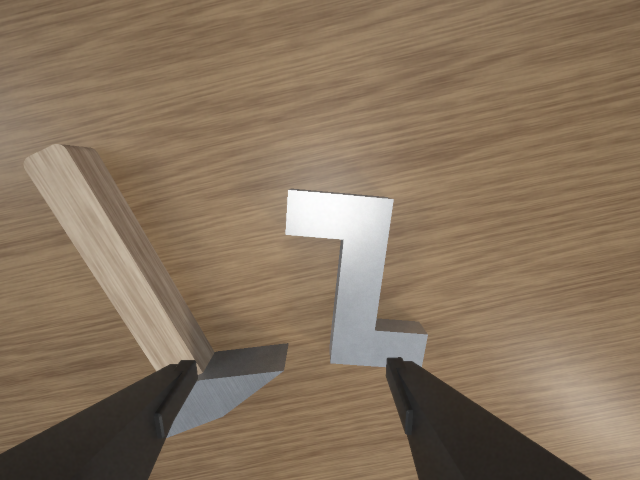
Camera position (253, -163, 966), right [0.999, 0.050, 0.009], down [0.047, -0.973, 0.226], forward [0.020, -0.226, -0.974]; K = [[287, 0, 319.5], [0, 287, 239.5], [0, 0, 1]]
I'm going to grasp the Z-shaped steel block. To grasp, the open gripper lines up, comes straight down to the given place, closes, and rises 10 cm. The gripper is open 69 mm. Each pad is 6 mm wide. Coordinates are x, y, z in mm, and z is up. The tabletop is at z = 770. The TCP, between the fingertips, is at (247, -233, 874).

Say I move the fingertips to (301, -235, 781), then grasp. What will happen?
It's held firmly, and lifts cleanly.
